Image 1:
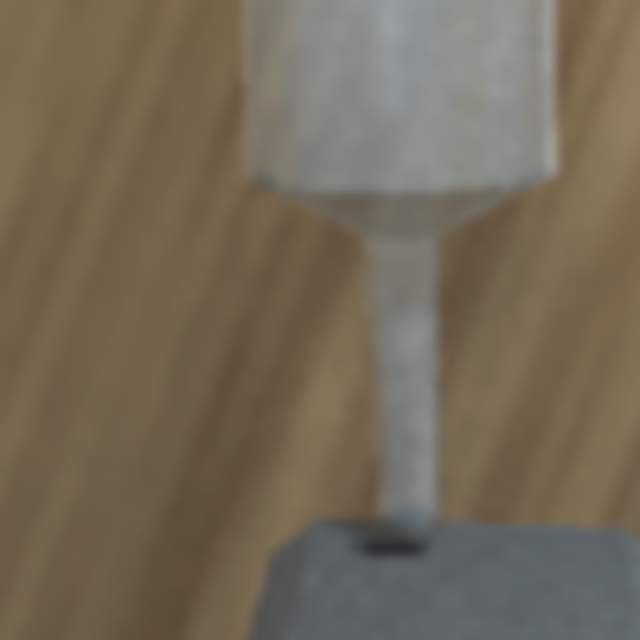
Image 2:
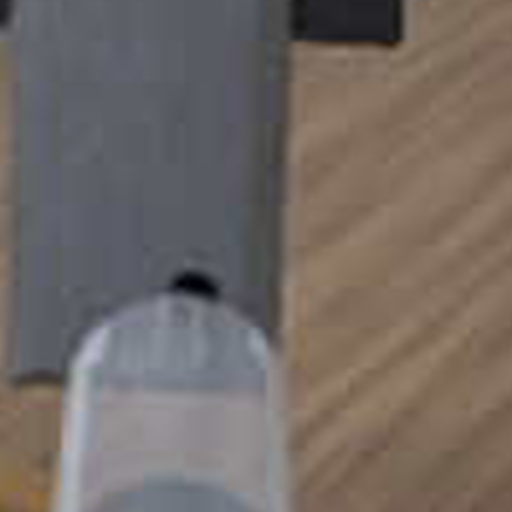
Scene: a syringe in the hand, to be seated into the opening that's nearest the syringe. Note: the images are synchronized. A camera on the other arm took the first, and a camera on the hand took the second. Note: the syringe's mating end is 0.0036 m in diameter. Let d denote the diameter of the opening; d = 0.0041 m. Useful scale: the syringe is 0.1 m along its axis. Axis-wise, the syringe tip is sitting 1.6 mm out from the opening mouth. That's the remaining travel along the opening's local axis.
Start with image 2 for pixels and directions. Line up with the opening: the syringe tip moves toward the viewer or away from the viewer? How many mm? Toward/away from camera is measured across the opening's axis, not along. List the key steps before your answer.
Image 2: leading end at x=180, y=308, opening at x=194, y=296
Image 1: leading end at x=408, y=515, opening at x=387, y=548
Let g be the gap along the axis, d the offset away from image 2's camera, and s the offset to the right in image 2
s ≈ -0.9 mm
In image 2 it looks 1.1 mm out along the axis: 0.36 g + 0.93 d + 0.01 s = 1.1
In image 1 it looks 1.6 mm out along the axis: 0.98 g + 0.22 d + 0.03 s = 1.6
Solving: g = 1.5 mm, d = 0.6 mm
Answer: toward, 0.6 mm
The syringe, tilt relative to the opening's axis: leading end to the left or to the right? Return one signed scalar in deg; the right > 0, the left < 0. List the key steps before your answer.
Leading end at x=180, y=308
30 mm back along its center line: x=174, y=479
If it were straight, that would be at x=148, y=476
The difference has a component of 25.5 px to the right
At about 15.52 px/mm, that's 25.5 / 15.52 = 1.6 mm
Its tail end leans asin(1.6 / 30) = 3° that way, so its leading end points to the left
Answer: -3
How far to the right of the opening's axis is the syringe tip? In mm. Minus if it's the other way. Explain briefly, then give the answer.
Leading end at x=180, y=308, opening at x=194, y=296
Gap along the axis ≈ 1.6 mm
Pushed straight in, it lands at x=181, y=301
Its miss has a component of 11.5 px to the left
Scale that way ≈ 13.37 px/mm
Offset = 11.5 / 13.37 = 0.9 mm
Answer: -0.9
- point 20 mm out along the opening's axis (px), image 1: x=402, y=143
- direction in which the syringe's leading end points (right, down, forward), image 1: [0.01, 1.00, 0.07]
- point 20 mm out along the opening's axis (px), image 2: x=175, y=400
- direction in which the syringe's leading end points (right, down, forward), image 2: [-0.03, -0.27, 0.96]
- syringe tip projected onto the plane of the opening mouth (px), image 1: x=407, y=547
